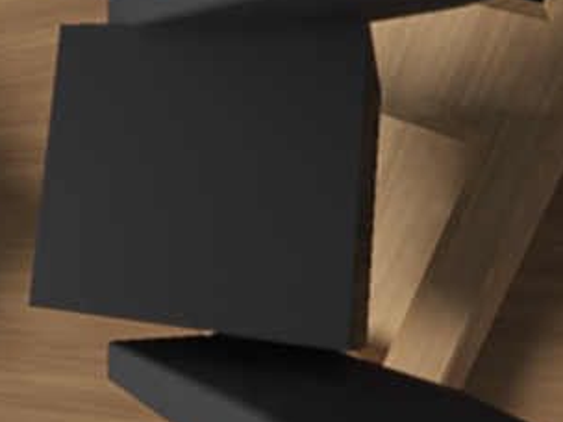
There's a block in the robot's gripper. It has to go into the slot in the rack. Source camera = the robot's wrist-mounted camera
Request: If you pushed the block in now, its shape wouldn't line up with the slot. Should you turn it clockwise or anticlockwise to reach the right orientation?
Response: Turn it clockwise.
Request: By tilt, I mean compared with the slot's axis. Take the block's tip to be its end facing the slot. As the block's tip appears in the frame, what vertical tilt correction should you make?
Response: Tip tilted up
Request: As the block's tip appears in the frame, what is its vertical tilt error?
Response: Tip tilted down
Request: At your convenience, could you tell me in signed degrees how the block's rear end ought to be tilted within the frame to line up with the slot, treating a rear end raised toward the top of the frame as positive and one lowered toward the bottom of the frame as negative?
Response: -7°
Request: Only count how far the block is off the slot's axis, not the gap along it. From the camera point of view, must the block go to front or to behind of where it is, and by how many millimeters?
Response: To front, 1.0 mm
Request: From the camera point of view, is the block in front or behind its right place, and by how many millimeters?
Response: Behind, 1.0 mm
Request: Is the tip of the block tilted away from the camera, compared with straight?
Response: Yes
